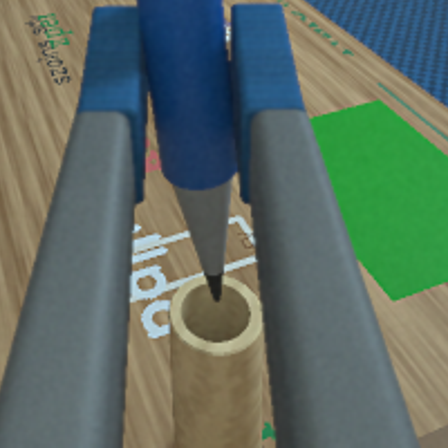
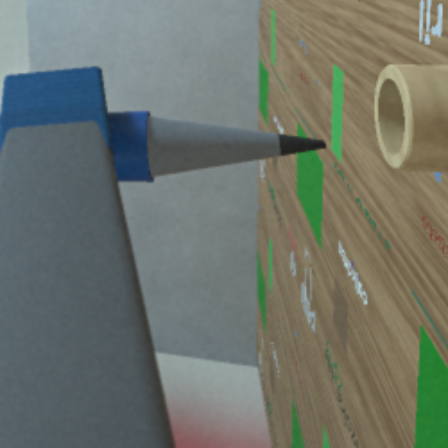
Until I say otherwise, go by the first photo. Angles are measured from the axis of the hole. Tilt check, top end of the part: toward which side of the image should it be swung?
Right
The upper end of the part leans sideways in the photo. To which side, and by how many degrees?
Left, 5°
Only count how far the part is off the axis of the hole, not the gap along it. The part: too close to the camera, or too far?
Too close
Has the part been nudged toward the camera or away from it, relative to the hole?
Toward it
